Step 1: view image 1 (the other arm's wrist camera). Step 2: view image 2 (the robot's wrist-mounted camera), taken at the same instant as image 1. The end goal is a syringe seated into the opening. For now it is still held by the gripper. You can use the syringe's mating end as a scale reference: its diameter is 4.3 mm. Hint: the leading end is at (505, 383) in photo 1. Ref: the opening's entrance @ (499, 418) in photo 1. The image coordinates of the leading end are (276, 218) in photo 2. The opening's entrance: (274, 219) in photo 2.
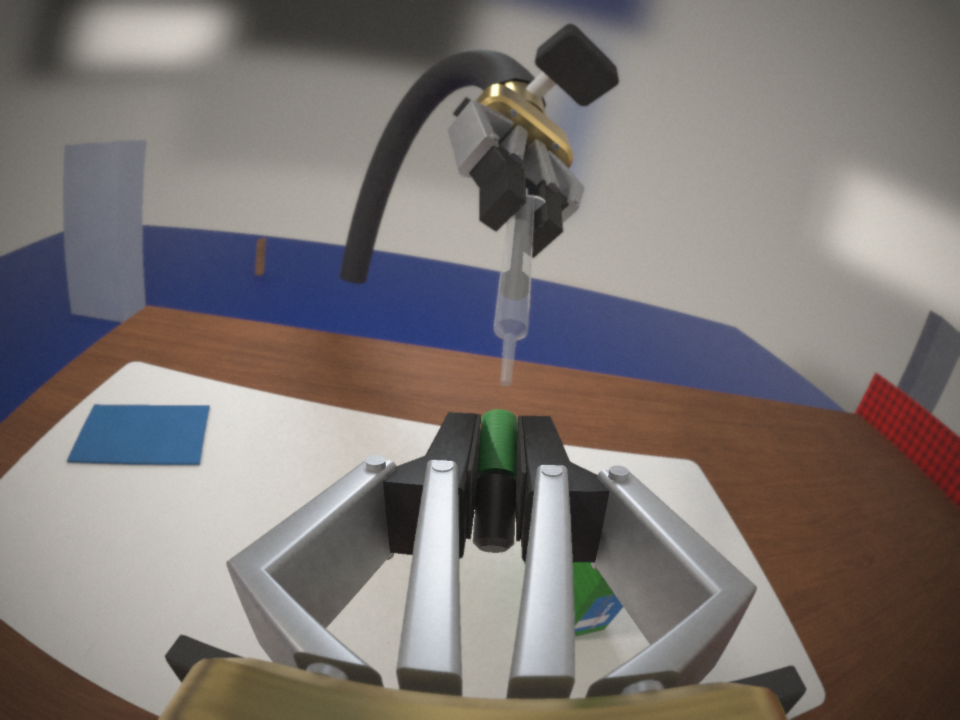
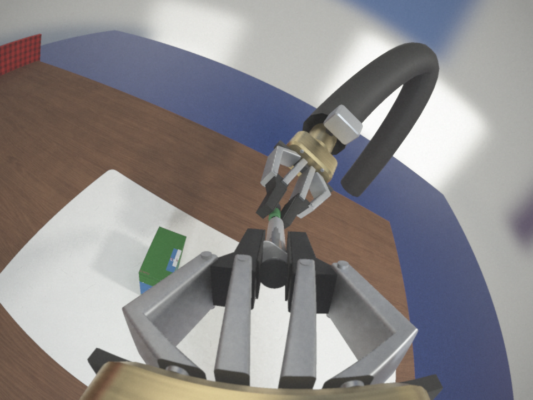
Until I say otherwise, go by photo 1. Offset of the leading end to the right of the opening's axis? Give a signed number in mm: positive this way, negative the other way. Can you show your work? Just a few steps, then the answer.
Leading end at (505, 383), opening at (499, 418)
Gap along the axis ≈ 10.4 mm
Pushed straight in, it lands at (504, 410)
Its miss has a component of 5.0 px right
Scale that way ≈ 3.22 px/mm
Offset = 5.0 / 3.22 = 1.6 mm
Final answer: 1.6
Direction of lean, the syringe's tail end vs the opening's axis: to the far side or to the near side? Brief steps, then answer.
Leading end at (505, 383)
50 mm back along its center line: (515, 274)
If it were straight, that would be at (508, 283)
The difference has a component of 9.6 px to the near side
At about 1.95 px/mm, that's 9.6 / 1.95 = 4.9 mm
Its tail end leans asin(4.9 / 50) = 6° that way, so its leading end points to the far side
Final answer: near side
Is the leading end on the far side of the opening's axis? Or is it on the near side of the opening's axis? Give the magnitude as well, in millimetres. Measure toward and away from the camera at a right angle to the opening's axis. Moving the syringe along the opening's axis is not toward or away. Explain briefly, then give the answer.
Photo 1: leading end at (505, 383), opening at (499, 418)
Photo 2: leading end at (276, 218), opening at (274, 219)
Let g be the gap along the axis, d the offset away from photo 1's camera, and s the offset to the right in photo 1
s ≈ 1.6 mm
In photo 1 it looks 11.2 mm out along the axis: 0.85 g - 0.53 d = 11.2
In photo 2 it looks -0.9 mm out along the axis: 0.33 g + 0.76 d - 0.56 s = -0.9
Solving: g = 10.4 mm, d = -4.5 mm
Final answer: near side, 4.5 mm
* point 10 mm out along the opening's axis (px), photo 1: (500, 392)
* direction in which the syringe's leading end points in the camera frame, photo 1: [-0.12, 0.82, -0.56]
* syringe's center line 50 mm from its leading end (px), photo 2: (275, 234)
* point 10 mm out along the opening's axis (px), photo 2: (273, 222)
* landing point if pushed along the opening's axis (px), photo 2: (276, 214)
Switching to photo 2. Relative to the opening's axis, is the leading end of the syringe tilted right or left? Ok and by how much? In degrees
left, 1 degree
